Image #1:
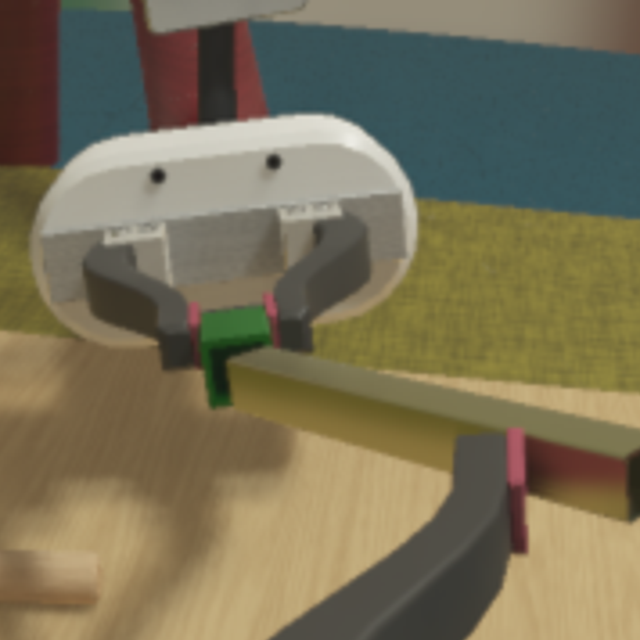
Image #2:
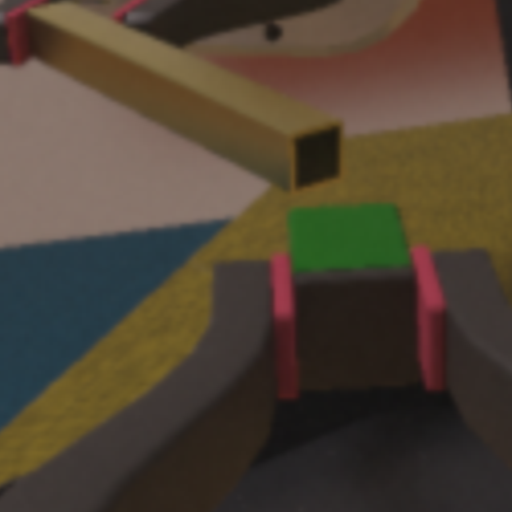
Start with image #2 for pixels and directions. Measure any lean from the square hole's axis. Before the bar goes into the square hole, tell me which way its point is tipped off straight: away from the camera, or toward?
Away

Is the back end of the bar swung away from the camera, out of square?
No

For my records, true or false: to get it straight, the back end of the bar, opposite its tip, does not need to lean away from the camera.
False

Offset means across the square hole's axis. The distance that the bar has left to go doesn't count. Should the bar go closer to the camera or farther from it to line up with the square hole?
Farther

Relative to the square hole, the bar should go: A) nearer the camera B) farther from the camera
B

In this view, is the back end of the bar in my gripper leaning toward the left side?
Yes

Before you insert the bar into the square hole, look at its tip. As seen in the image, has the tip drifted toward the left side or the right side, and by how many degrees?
The right side, 33 degrees

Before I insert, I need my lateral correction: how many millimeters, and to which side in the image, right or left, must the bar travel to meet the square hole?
1.6 mm, right

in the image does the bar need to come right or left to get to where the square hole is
right

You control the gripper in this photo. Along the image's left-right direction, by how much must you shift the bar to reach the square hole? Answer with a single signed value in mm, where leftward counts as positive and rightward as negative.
-1.6 mm
